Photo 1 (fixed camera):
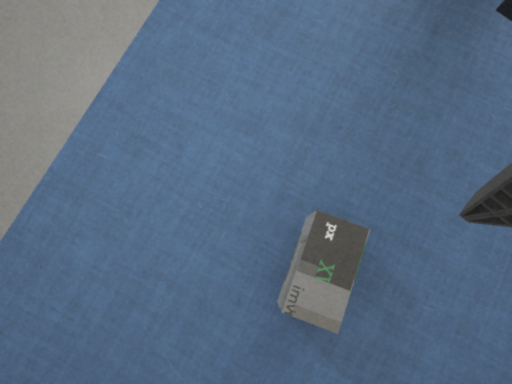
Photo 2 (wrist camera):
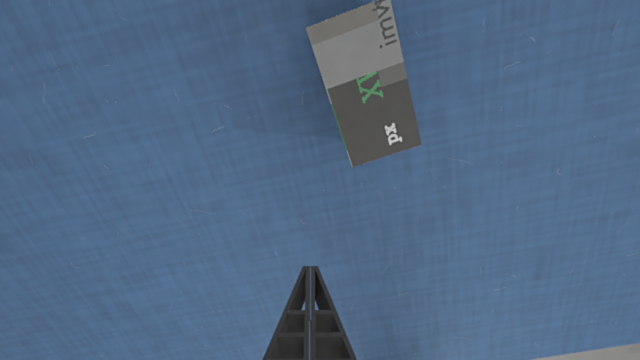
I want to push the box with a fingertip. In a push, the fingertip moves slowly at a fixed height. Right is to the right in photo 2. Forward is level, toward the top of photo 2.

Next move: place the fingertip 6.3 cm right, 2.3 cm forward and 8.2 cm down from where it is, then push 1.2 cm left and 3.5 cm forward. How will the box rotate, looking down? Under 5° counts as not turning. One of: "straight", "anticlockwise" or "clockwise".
anticlockwise
